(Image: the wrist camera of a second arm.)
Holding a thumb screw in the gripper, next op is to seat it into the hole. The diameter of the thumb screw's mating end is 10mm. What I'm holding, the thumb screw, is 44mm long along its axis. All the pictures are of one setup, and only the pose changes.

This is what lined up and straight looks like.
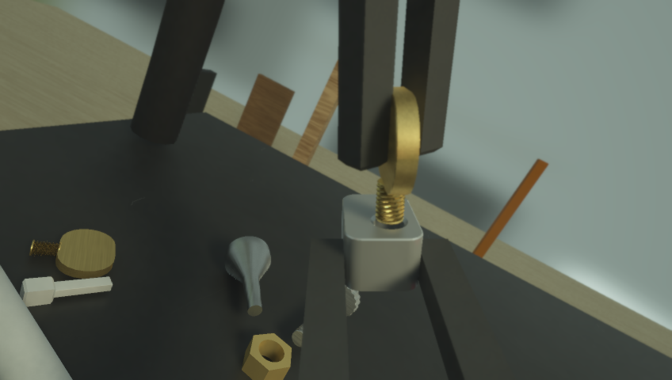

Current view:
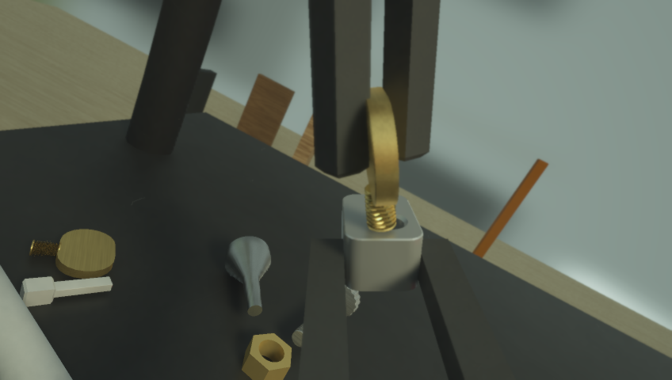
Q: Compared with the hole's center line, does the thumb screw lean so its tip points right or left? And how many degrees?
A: 5 degrees right

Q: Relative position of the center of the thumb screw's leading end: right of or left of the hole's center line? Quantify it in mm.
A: 2.5 mm left

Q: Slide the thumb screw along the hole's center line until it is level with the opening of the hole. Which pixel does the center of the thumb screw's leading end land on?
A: x=381, y=227

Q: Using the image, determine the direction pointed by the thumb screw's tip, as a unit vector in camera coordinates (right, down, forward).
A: [0.11, 0.89, 0.45]

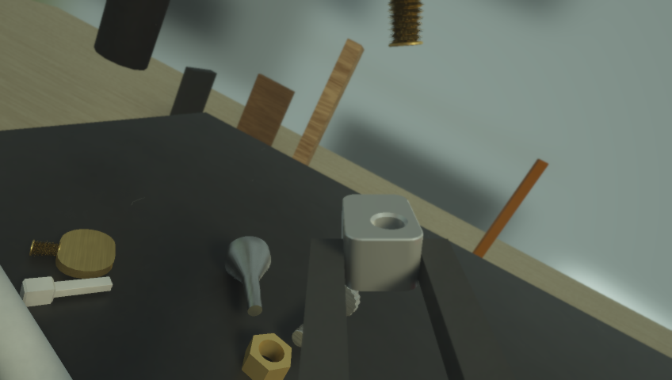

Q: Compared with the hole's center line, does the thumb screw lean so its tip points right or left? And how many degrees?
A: 4 degrees right

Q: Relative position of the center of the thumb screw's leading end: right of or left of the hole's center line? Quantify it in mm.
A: 1.4 mm right

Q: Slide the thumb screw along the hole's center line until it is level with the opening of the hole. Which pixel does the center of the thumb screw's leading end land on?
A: x=392, y=225

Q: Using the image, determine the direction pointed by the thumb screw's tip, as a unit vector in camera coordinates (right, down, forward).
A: [0.08, 0.92, 0.38]

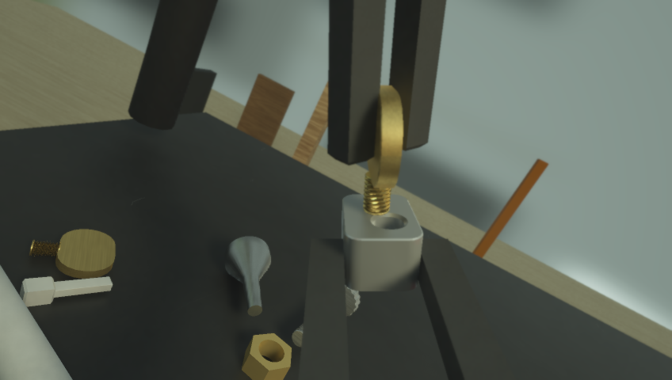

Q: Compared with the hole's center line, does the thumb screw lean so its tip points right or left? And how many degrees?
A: 1 degree left

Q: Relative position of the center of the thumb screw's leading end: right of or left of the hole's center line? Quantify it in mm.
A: 4.8 mm left

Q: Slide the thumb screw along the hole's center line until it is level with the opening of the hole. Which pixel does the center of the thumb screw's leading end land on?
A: x=376, y=210

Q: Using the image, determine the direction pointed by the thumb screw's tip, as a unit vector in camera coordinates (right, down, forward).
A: [-0.02, 0.91, 0.42]

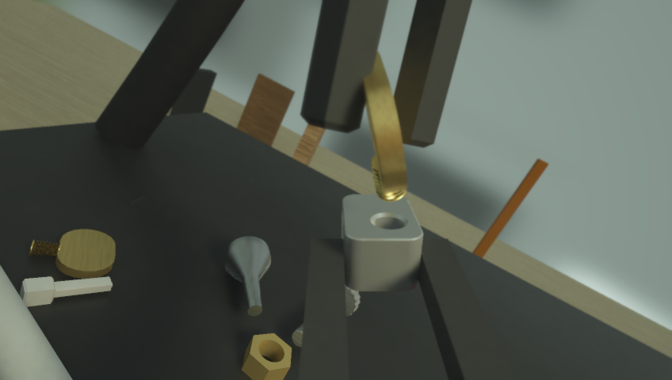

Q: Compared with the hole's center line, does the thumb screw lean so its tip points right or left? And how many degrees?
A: 9 degrees right

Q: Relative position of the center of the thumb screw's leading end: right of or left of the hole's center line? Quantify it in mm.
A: 0.1 mm right

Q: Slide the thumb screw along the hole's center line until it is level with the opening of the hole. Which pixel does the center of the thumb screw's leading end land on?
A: x=389, y=223

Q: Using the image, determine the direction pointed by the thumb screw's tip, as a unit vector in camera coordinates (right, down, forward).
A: [0.22, 0.69, 0.69]

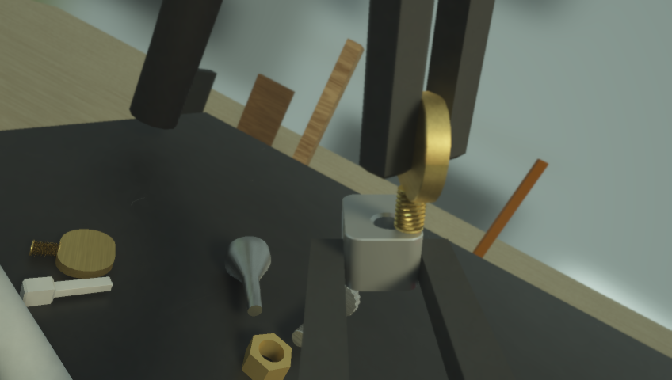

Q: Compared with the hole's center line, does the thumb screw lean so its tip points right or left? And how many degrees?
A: 1 degree left

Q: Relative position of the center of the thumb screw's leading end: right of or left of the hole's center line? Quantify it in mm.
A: 6.6 mm right

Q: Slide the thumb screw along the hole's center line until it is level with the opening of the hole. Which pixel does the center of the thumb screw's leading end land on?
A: x=408, y=228

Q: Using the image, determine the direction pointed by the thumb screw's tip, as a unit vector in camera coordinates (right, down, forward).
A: [-0.03, 0.93, 0.36]

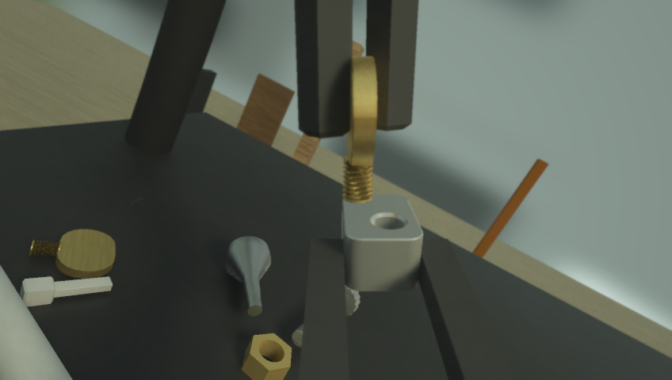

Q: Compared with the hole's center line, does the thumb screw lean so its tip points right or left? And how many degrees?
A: 1 degree right

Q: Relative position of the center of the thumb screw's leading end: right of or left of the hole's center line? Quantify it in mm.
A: 10.9 mm left

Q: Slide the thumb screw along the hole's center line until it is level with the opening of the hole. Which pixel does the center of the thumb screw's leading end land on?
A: x=356, y=225

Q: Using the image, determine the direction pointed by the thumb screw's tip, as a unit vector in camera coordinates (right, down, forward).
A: [0.00, 0.96, 0.29]
